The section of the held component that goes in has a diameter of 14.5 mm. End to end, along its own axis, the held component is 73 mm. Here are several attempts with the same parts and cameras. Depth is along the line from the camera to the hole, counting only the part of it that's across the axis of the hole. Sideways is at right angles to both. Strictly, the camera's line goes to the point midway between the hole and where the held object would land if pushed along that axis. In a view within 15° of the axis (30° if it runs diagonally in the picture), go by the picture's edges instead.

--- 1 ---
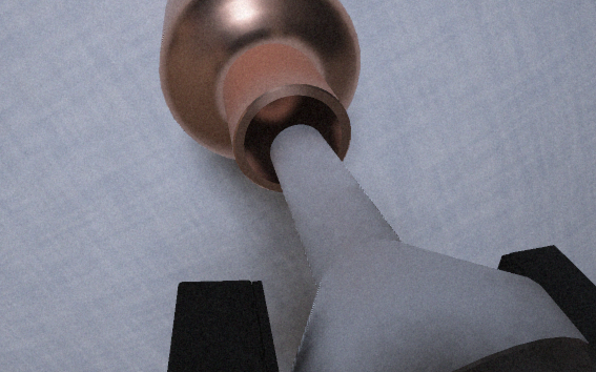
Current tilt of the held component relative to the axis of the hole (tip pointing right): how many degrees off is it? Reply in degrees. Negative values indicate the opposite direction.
-3.1
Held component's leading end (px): [297, 149]

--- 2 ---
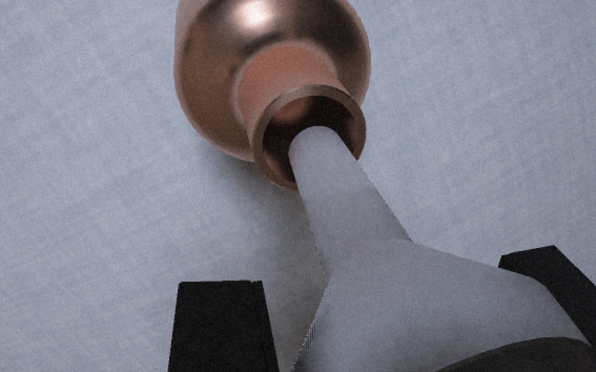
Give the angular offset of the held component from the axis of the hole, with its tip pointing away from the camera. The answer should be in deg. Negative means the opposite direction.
0.0
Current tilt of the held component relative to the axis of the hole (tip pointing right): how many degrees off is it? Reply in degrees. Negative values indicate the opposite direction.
0.0
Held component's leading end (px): [315, 151]

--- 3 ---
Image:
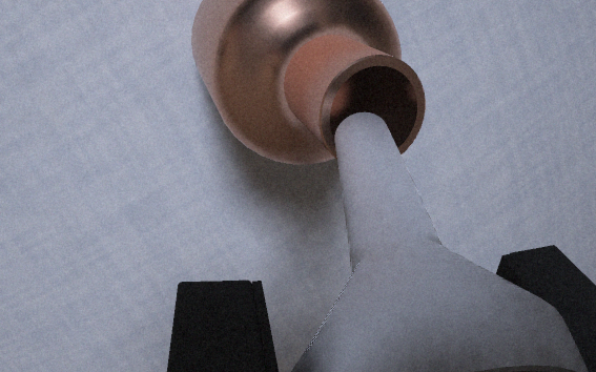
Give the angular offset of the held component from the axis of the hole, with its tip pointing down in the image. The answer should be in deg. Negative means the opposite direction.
-10.5
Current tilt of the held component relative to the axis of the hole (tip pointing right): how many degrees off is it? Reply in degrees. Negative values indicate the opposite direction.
12.1
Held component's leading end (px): [361, 136]

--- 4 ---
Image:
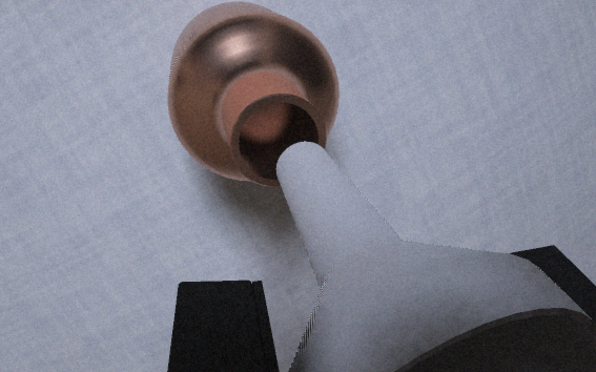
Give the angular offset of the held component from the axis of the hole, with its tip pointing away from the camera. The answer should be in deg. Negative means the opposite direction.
-3.9
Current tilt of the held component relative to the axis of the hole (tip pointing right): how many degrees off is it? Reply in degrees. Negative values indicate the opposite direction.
-0.1
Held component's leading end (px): [302, 167]

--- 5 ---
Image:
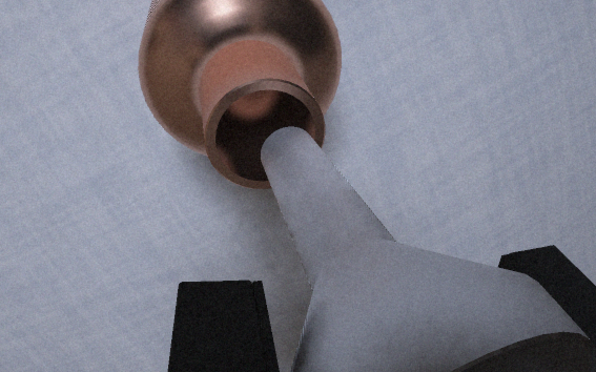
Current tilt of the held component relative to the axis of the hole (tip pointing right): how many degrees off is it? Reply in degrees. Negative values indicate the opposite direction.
-4.8
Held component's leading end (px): [287, 152]

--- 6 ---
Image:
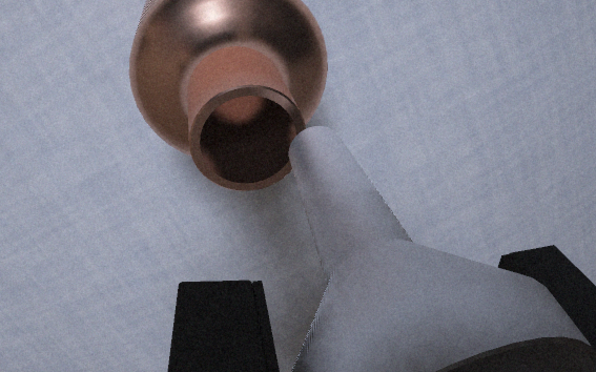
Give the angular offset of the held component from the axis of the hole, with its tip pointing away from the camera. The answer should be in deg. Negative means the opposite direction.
0.0
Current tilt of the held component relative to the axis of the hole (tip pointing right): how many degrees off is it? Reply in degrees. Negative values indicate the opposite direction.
0.0
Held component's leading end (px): [315, 151]

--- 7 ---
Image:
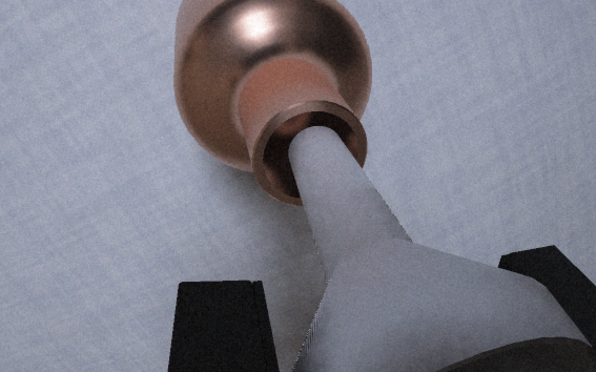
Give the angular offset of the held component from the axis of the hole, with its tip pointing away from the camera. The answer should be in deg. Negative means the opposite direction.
0.0
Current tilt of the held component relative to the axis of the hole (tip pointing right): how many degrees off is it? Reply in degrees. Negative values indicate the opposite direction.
-0.1
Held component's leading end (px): [315, 151]

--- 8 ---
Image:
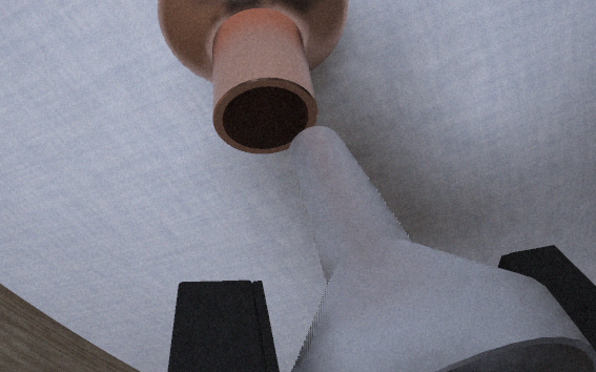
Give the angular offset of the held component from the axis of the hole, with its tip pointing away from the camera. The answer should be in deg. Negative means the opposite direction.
19.6
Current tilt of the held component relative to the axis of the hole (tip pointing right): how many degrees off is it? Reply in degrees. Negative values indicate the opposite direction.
-7.0
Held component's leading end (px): [315, 151]
